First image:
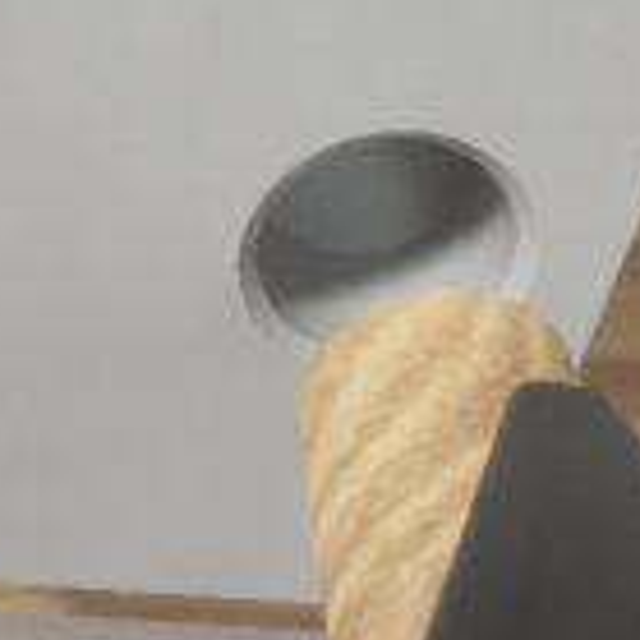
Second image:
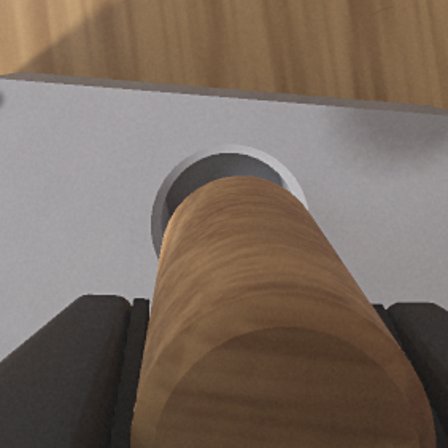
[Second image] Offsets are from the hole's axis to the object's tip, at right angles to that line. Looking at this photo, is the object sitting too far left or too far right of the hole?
It's sitting too far right.

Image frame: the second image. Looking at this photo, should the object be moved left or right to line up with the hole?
It should be moved left.

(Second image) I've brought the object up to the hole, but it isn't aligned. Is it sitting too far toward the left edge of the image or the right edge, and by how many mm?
The right edge, 0.8 mm

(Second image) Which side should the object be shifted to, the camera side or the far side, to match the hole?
The far side, 1.2 mm.
